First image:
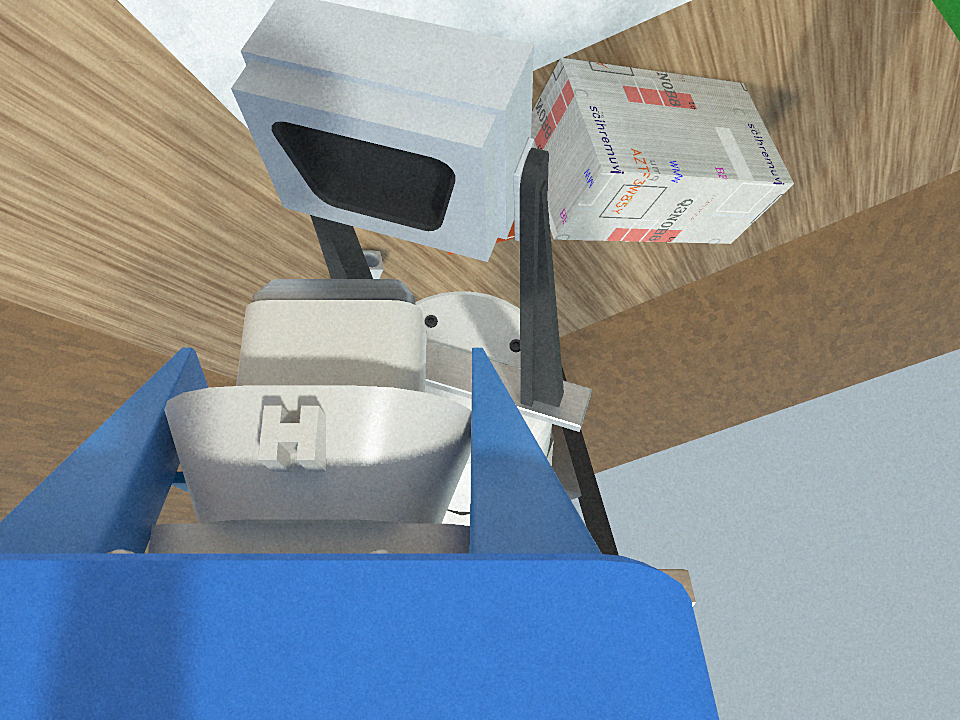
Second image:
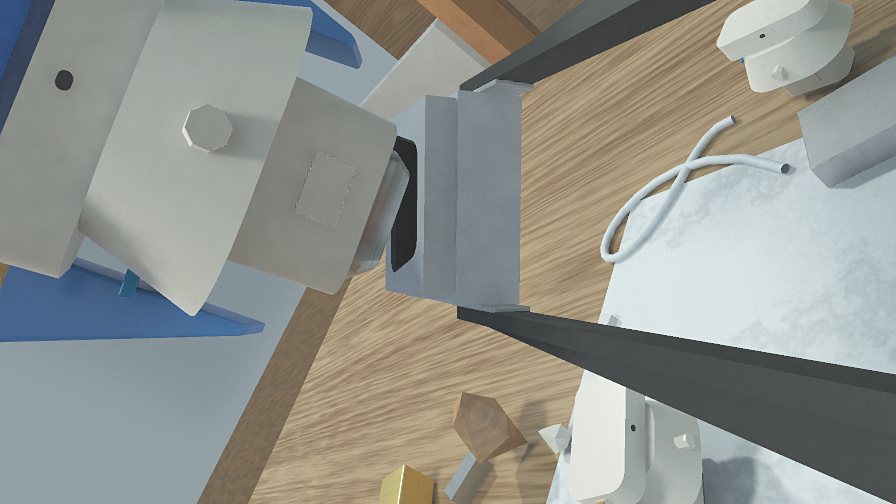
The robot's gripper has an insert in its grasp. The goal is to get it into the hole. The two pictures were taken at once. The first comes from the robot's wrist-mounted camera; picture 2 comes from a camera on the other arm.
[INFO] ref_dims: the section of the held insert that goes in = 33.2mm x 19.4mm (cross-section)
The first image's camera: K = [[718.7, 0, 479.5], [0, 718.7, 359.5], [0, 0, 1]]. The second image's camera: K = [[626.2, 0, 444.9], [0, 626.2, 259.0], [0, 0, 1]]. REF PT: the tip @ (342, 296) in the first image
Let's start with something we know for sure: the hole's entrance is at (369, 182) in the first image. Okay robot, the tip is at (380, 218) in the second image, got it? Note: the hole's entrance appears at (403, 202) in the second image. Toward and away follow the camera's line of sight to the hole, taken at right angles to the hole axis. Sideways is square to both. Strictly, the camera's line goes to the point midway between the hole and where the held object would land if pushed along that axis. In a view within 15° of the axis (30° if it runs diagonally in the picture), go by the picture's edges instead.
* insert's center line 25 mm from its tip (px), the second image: (265, 172)
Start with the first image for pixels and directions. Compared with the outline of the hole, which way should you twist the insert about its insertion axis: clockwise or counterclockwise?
Twist it counterclockwise.
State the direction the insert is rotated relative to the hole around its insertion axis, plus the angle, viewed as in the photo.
clockwise, 3°
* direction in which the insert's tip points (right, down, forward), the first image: [0.00, -0.94, 0.35]
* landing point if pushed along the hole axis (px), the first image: (364, 250)
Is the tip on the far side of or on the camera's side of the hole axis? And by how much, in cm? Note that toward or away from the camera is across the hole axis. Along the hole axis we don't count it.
2.50 cm to the far side
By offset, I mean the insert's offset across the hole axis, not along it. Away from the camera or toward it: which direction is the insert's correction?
Toward the camera.
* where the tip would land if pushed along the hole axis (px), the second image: (436, 220)
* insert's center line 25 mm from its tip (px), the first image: (333, 407)
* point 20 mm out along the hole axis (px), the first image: (325, 265)
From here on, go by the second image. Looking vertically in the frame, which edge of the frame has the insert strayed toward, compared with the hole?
The bottom edge
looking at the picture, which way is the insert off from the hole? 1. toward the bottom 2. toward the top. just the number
1
